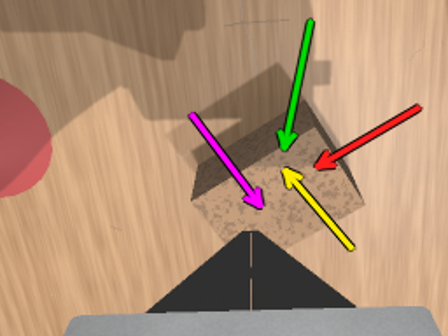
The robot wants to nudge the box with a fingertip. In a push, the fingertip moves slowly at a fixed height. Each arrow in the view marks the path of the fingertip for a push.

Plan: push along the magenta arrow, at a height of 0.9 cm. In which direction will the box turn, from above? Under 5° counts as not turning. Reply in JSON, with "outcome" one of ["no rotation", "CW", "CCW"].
{"outcome": "CCW"}
